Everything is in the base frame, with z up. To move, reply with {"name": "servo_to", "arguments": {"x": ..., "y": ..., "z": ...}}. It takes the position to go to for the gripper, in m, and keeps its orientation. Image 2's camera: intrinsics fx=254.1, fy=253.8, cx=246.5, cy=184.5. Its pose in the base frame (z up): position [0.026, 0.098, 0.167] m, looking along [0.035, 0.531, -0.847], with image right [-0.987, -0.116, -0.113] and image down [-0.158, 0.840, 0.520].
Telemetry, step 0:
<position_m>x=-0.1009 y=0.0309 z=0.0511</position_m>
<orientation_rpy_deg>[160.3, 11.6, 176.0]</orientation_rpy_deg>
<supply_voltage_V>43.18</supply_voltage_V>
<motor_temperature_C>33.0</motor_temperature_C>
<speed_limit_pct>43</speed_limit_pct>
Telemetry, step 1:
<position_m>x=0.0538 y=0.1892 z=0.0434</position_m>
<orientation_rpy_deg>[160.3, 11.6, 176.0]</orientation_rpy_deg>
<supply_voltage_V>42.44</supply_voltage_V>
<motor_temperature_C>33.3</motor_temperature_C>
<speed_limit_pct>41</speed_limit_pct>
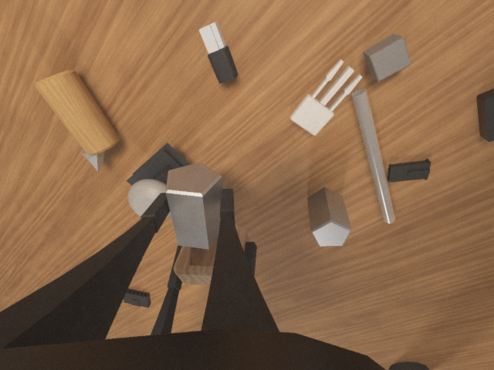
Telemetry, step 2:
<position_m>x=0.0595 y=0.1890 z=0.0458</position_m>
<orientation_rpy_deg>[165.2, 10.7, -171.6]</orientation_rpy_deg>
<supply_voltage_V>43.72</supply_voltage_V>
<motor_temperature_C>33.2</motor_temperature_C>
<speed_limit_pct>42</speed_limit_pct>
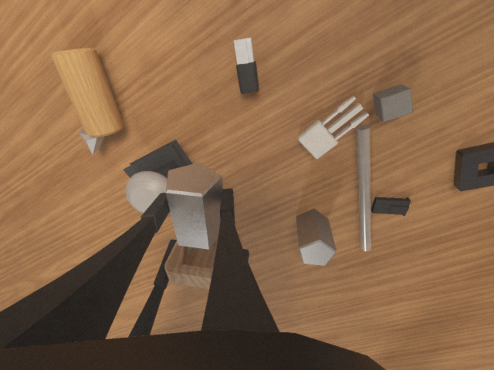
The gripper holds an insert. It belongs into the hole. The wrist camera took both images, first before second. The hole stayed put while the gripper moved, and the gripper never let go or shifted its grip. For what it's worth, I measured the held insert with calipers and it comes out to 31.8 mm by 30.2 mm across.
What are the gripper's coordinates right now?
x=0.0595 y=0.1890 z=0.0458
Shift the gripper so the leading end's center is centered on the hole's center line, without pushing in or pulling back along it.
{"name": "servo_to", "arguments": {"x": 0.0594, "y": 0.1890, "z": 0.0458}}
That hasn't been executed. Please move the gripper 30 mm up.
{"name": "servo_to", "arguments": {"x": 0.0595, "y": 0.1890, "z": 0.0758}}
